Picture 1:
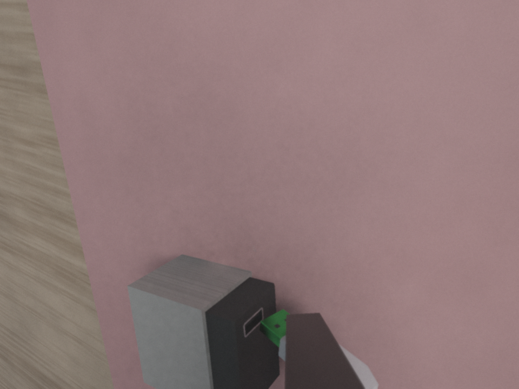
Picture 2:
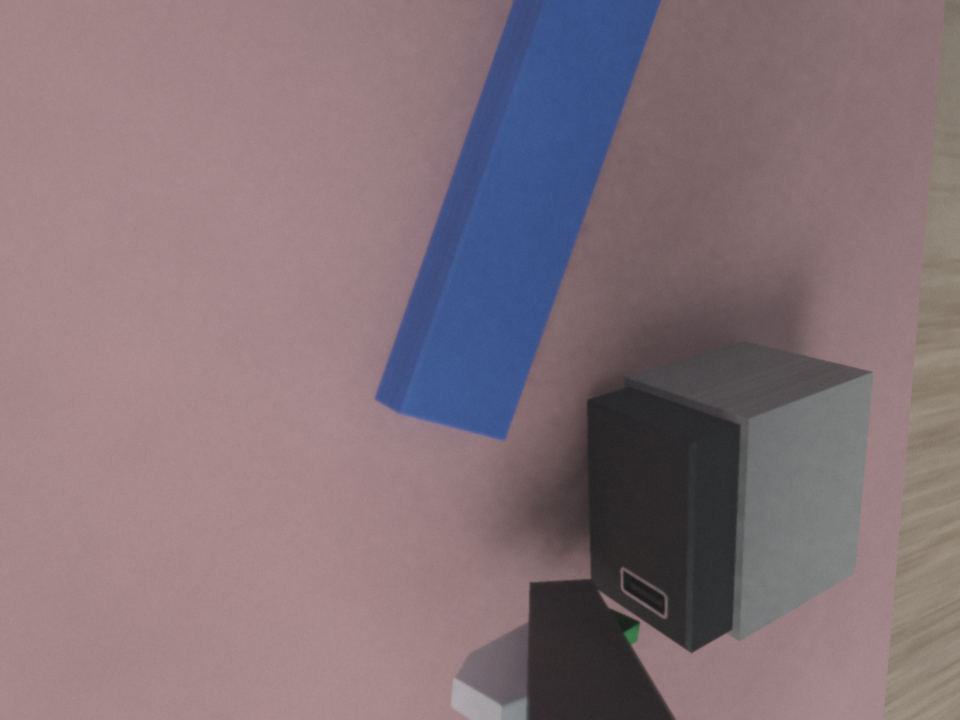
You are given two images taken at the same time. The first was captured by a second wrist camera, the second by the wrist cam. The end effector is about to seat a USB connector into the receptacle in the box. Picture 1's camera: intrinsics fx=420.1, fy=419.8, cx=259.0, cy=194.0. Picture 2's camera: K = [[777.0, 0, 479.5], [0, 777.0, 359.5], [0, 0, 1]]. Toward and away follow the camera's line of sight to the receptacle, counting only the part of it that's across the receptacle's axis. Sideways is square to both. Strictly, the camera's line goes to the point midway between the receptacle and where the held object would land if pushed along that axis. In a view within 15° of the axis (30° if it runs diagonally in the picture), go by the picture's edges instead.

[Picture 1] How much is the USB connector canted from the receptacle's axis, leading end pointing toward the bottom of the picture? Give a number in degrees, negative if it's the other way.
-19

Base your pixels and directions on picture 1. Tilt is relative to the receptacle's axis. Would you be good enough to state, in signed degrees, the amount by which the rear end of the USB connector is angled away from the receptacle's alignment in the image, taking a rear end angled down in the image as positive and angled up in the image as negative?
+19°

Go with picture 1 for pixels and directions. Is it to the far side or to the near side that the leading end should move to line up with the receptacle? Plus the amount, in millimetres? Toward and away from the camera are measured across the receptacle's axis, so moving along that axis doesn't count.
Far side, 1.9 mm

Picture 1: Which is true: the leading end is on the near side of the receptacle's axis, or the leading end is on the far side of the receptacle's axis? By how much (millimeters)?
Near side, 1.9 mm

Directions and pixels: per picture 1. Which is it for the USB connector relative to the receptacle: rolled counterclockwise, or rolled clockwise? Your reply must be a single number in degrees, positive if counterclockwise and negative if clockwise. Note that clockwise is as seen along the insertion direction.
0

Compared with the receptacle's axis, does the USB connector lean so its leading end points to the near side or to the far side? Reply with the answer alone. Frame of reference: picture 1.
Far side

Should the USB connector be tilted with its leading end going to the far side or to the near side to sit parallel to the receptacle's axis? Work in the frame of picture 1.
Near side
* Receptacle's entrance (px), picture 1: [253, 322]
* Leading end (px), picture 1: [271, 319]
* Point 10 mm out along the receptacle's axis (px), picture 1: [275, 329]
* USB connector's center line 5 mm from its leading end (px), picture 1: [280, 326]
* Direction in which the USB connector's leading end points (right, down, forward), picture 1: [-0.66, -0.36, 0.66]
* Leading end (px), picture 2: [614, 619]
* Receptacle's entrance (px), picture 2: [643, 592]
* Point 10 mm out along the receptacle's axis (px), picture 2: [607, 609]
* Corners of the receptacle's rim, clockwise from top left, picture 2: [623, 569], [665, 595], [664, 616], [623, 589]
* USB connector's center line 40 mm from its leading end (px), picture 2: [491, 696]
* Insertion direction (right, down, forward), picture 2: [0.84, -0.21, 0.51]
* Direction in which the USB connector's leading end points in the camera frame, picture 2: [0.65, -0.07, 0.76]
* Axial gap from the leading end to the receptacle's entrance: 8.0 mm
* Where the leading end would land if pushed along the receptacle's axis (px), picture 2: [642, 605]
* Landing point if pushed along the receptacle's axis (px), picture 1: [253, 313]
